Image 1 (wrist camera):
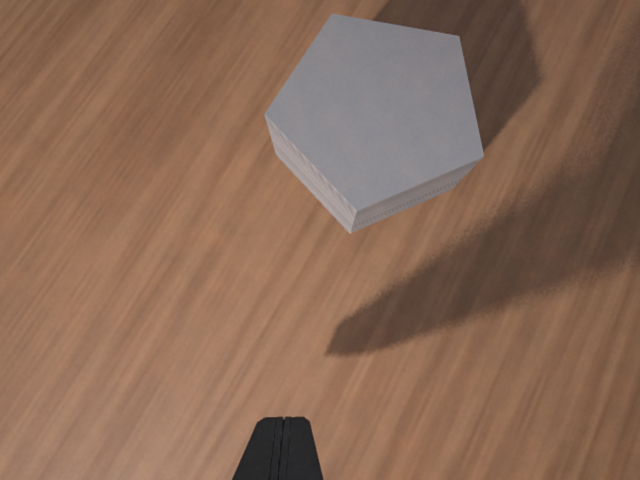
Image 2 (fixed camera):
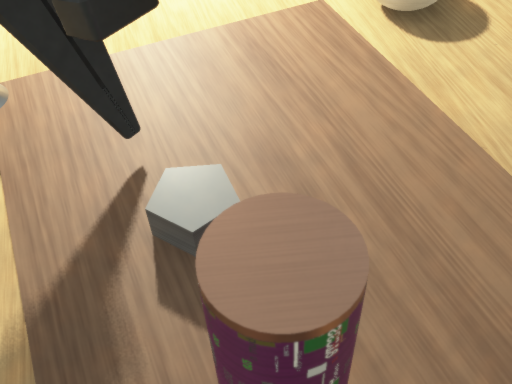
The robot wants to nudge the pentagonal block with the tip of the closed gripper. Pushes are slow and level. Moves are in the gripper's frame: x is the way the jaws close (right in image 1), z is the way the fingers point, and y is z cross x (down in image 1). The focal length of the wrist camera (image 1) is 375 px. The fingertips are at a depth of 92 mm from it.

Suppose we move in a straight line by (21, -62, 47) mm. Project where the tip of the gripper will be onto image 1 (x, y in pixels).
(359, 131)

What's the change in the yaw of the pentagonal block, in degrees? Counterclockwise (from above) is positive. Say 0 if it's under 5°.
0
